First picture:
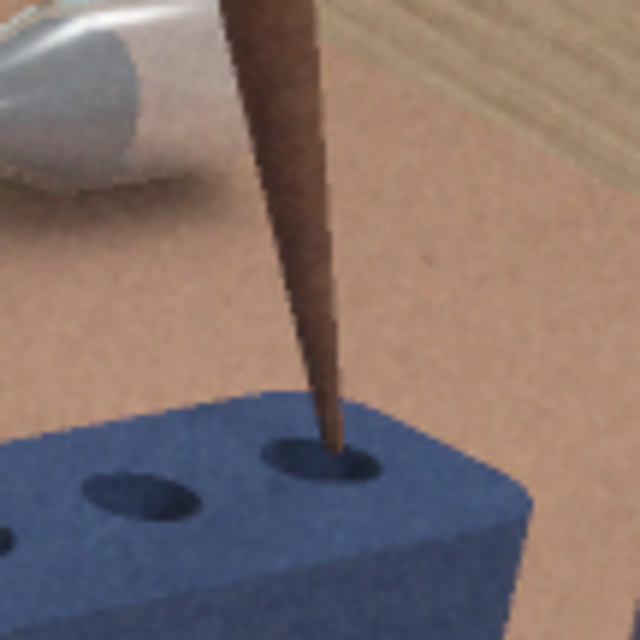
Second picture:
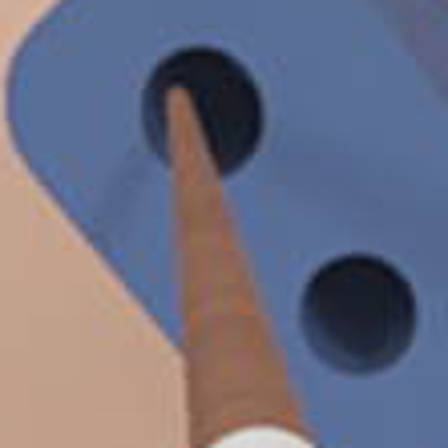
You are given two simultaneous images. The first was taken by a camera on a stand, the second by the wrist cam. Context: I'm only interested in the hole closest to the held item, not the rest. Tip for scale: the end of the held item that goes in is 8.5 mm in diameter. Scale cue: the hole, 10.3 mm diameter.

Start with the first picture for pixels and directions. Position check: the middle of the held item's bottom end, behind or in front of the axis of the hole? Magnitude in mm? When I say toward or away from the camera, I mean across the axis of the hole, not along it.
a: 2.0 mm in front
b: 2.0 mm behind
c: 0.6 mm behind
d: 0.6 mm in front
b

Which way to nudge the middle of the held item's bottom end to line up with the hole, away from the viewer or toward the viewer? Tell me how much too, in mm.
2.0 mm toward
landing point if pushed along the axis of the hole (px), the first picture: x=333, y=453
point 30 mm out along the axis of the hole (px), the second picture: x=141, y=182
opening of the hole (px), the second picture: x=202, y=114

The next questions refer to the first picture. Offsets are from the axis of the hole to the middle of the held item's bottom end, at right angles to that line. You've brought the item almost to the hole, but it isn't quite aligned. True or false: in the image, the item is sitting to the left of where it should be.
False
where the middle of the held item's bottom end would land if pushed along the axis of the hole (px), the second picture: x=178, y=98
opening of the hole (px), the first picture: x=320, y=460

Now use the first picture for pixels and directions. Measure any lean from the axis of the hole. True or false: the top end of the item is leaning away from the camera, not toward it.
False

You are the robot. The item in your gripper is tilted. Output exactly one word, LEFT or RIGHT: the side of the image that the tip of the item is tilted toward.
RIGHT

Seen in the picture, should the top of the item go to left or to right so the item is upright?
right
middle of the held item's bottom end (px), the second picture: x=177, y=99
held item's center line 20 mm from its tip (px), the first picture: x=305, y=258
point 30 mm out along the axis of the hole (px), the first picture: x=384, y=130
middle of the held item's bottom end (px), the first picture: x=334, y=448

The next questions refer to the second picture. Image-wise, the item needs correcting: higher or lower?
Lower
